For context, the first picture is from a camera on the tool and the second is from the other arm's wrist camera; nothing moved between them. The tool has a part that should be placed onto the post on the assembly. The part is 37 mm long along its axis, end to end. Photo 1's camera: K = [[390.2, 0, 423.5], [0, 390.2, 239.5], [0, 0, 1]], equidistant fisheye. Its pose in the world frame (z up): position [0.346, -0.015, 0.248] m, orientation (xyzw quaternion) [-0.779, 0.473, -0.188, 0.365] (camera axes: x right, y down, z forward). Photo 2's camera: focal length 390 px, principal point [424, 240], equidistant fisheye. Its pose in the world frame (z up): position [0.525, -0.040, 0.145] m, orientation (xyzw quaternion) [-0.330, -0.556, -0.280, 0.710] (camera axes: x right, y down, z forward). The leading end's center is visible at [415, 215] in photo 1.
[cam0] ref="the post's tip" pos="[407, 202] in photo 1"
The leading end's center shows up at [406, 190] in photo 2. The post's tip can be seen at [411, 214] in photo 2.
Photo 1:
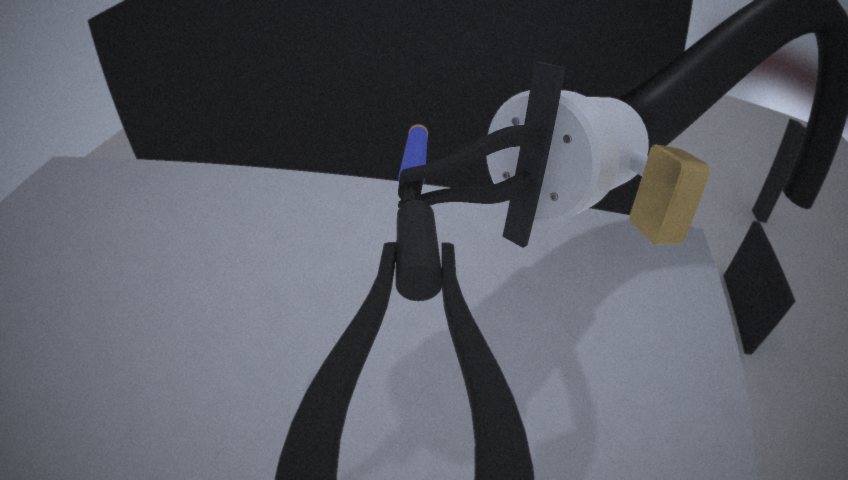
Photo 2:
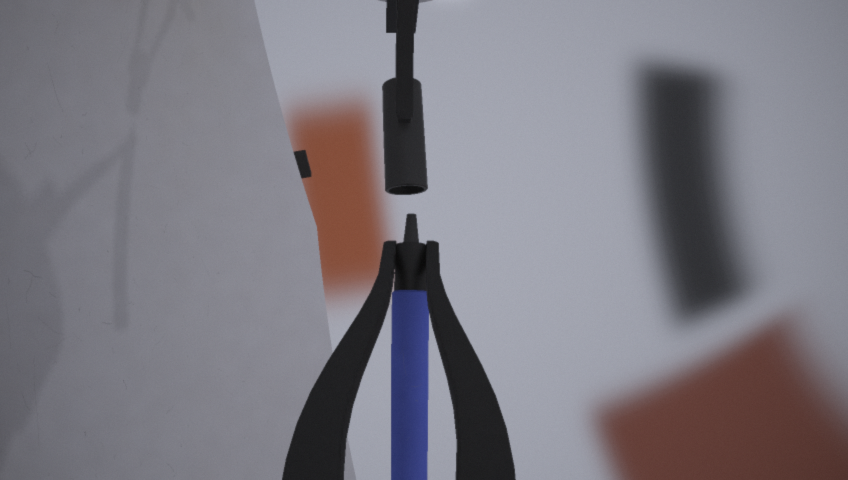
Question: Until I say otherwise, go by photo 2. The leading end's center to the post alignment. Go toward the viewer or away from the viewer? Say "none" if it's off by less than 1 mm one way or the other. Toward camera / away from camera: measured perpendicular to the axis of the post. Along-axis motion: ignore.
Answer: away
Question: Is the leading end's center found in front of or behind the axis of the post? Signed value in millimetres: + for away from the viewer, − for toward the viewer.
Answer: -3.2
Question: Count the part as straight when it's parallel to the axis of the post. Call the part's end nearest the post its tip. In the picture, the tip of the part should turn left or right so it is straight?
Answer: left
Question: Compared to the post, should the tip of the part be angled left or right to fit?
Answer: Left.
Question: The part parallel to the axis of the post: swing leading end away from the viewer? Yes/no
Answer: no
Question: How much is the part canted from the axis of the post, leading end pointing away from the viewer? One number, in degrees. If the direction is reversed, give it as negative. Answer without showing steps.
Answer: 4
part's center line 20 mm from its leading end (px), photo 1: [417, 248]
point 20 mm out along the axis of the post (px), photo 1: [404, 228]
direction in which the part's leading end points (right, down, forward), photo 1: [-0.05, -0.57, 0.82]
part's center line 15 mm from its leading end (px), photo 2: [404, 145]
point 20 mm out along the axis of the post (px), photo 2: [412, 156]
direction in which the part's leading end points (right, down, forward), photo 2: [0.06, 0.99, -0.12]
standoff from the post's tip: 7.0 mm
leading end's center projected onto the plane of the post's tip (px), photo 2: [406, 211]
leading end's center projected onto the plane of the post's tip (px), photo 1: [416, 207]
